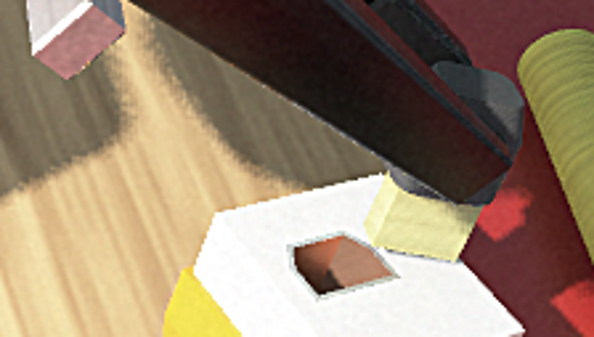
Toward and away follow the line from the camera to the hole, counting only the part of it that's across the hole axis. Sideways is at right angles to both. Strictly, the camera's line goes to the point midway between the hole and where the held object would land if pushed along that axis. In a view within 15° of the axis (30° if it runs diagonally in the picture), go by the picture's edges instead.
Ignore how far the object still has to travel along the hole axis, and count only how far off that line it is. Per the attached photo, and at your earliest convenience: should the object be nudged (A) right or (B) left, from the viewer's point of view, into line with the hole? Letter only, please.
B
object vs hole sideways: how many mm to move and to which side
8 mm, left
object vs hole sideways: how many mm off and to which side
8 mm, right
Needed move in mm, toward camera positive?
11 mm
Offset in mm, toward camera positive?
-11 mm
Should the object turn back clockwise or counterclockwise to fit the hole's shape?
counterclockwise
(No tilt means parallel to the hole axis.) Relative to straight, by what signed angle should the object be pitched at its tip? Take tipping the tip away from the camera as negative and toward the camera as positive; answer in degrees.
-7.6°
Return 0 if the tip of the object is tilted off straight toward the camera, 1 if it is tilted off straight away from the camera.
0
